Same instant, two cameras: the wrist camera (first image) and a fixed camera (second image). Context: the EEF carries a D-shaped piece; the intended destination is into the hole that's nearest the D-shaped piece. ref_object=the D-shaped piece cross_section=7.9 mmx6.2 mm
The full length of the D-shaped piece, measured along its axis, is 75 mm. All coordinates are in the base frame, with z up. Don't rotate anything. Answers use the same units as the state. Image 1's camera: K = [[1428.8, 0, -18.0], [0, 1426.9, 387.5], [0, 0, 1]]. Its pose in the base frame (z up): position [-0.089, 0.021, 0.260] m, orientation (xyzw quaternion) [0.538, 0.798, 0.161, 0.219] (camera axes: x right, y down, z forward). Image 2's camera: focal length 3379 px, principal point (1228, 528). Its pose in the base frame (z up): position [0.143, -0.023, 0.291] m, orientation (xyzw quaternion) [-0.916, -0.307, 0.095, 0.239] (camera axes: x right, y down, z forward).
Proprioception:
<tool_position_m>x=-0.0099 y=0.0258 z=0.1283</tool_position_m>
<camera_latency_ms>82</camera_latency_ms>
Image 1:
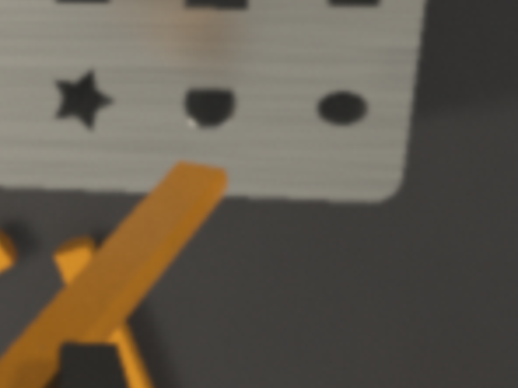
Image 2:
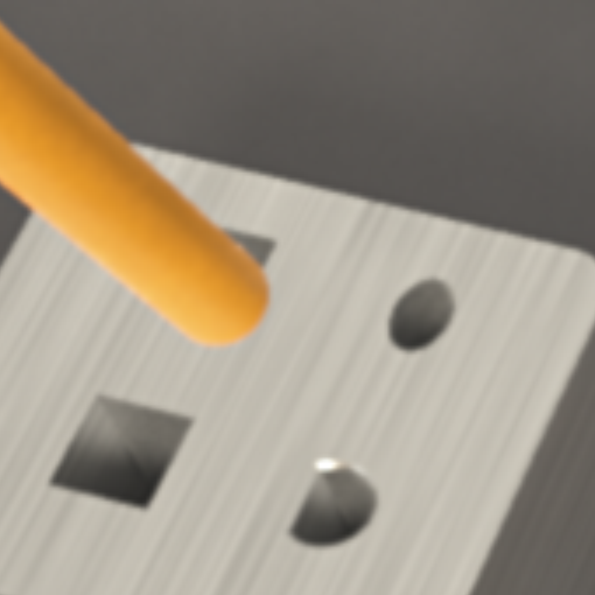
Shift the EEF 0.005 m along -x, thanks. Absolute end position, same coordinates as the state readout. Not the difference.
x=-0.0149 y=0.0258 z=0.1283
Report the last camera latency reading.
82 ms
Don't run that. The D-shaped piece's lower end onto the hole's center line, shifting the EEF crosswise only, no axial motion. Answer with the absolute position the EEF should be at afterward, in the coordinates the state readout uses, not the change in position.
x=-0.0099 y=0.0259 z=0.1283
